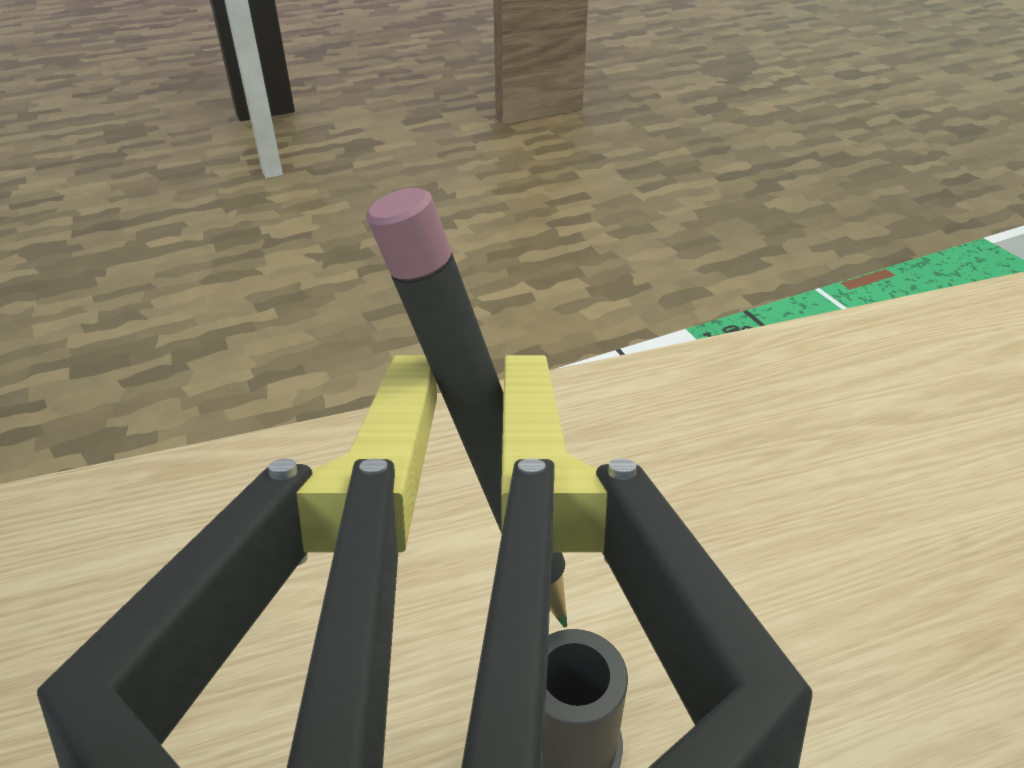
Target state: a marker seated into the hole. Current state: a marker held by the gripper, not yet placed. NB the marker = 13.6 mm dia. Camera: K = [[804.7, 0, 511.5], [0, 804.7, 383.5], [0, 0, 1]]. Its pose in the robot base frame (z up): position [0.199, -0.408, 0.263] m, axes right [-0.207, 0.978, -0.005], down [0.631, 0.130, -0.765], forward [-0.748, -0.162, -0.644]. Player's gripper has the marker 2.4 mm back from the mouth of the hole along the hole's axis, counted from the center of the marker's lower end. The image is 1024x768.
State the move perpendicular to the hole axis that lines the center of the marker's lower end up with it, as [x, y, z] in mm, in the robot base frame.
[13.6, 5.4, 0.0]
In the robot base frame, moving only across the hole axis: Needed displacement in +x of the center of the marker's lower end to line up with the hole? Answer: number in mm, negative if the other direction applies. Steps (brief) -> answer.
Move right ≈ 4.3 mm, along [-0.09, 1.00, 0.00]
Move away from the camera ≈ -14.0 mm, along [-1.00, -0.09, 0.00]
x: 4.3 × -0.09 + -14.0 × -1.0 = 13.6 mm
Final answer: 13.6
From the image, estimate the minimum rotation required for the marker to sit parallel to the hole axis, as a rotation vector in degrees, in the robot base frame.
[-15, -2, 0]
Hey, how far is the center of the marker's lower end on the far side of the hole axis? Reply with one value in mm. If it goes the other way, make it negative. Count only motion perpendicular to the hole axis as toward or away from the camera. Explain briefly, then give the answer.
Bottom at (565, 625), hole at (576, 673)
Gap along the axis ≈ 2.4 mm
Pushed straight in, it lands at (564, 630)
Its miss has a component of 41.8 px away from the camera
Scale that way ≈ 2.99 px/mm
Offset = 41.8 / 2.99 = 14.0 mm
Final answer: 14.0
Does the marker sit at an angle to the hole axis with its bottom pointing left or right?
right
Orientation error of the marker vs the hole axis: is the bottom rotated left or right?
right
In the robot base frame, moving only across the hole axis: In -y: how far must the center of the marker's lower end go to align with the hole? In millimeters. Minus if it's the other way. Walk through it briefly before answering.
Move right ≈ 4.3 mm, along [-0.09, 1.00, 0.00]
Move away from the camera ≈ -14.0 mm, along [-1.00, -0.09, 0.00]
y: 4.3 × 1.0 + -14.0 × -0.09 = 5.6 mm
Final answer: -5.6
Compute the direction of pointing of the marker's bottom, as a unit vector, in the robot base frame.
[-0.03, 0.26, -0.96]
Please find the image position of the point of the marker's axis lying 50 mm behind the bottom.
(522, 518)
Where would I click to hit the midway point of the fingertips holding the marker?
(470, 378)
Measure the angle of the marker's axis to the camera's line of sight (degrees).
36°
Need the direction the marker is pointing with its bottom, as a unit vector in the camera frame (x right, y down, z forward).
[0.27, 0.75, 0.60]
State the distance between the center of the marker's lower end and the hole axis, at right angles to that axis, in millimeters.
14.6 mm
